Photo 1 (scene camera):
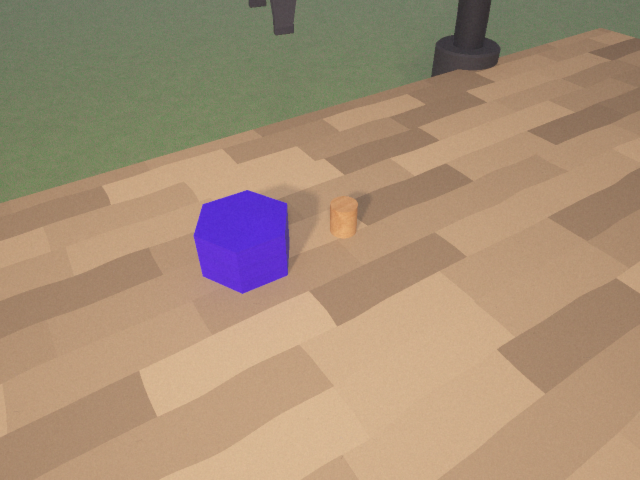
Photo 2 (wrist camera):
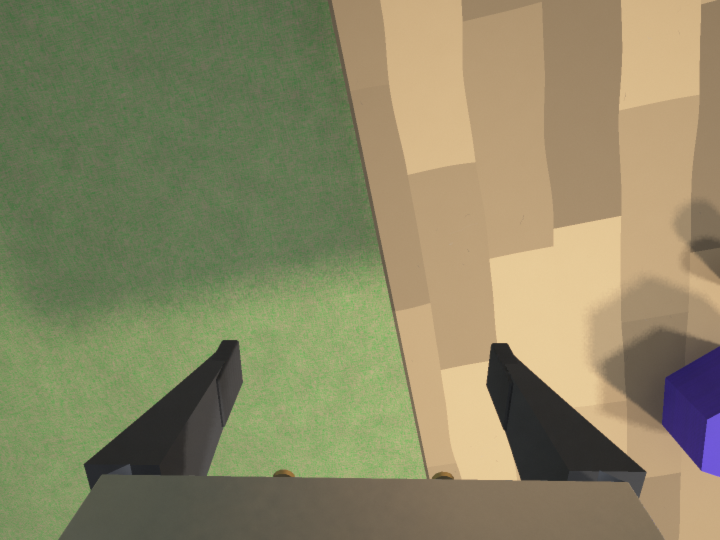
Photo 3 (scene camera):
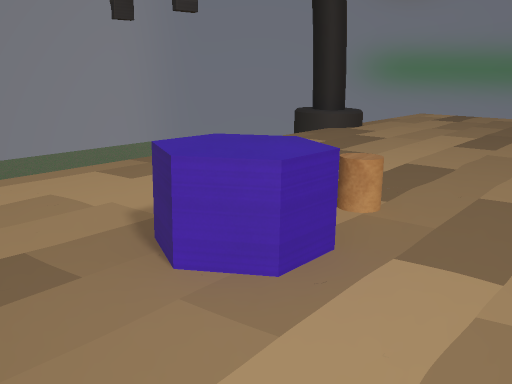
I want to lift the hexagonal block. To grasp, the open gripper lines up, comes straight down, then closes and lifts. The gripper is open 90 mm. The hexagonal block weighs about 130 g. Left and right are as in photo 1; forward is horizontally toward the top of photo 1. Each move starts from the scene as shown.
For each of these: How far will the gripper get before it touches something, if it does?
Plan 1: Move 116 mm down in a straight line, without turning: About 110 mm
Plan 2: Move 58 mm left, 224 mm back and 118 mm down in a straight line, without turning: About 188 mm
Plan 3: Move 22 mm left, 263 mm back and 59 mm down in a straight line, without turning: All the way
